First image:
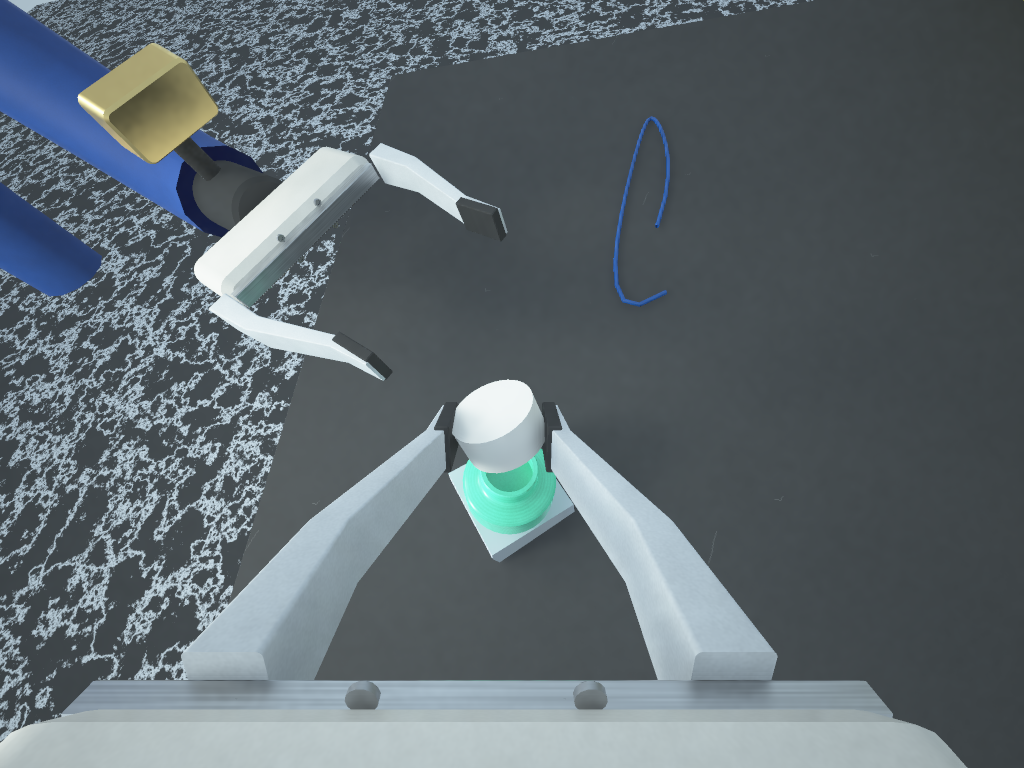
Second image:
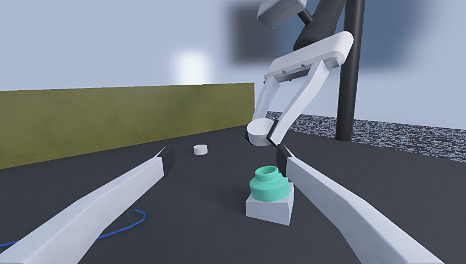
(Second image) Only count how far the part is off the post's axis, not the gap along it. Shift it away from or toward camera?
Toward
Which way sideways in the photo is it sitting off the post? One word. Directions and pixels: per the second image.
right
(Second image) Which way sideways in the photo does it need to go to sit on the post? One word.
left
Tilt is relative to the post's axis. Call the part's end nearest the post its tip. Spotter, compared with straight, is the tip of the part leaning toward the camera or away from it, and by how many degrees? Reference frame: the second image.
Away from the camera, 28°
